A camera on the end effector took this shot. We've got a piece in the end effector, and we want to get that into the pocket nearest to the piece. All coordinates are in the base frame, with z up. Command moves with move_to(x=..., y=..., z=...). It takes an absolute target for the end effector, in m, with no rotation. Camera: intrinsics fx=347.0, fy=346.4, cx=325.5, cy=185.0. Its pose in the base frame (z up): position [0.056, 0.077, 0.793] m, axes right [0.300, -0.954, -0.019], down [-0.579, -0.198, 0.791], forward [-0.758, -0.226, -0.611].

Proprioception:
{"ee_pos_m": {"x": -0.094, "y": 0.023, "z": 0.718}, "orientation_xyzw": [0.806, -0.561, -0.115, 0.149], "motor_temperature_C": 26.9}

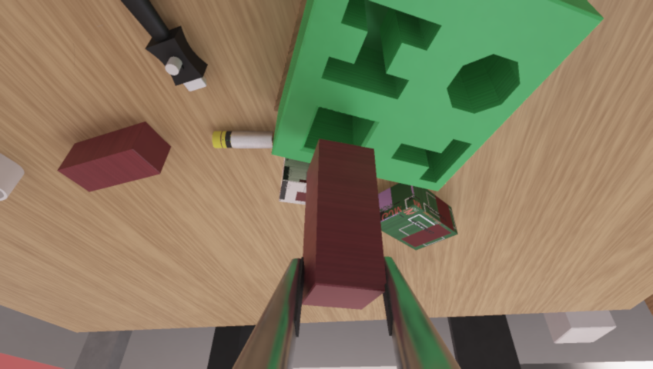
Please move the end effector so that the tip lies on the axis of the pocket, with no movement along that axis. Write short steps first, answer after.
Now at {"x": -0.094, "y": 0.023, "z": 0.718}
Move by {"x": -0.005, "y": -0.001, "z": 0.000}
x: -0.094 - 0.005 = -0.099
y: 0.023 - 0.001 = 0.022
z: 0.718 + 0.000 = 0.718
=> move_to(x=-0.099, y=0.022, z=0.718)
